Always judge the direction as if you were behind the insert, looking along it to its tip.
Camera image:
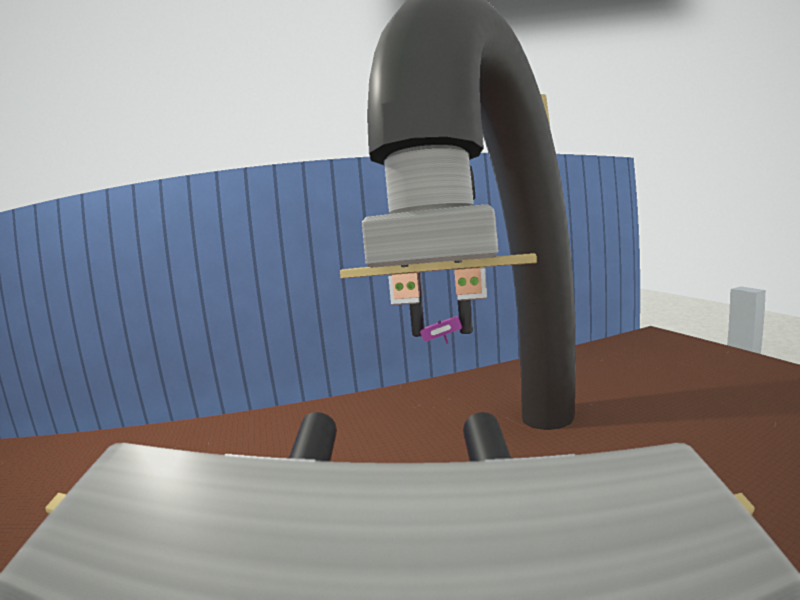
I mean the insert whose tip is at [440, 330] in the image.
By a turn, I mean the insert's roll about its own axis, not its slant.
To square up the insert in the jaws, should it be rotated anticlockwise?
Yes

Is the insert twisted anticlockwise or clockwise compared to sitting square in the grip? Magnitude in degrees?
Clockwise, 16.5°
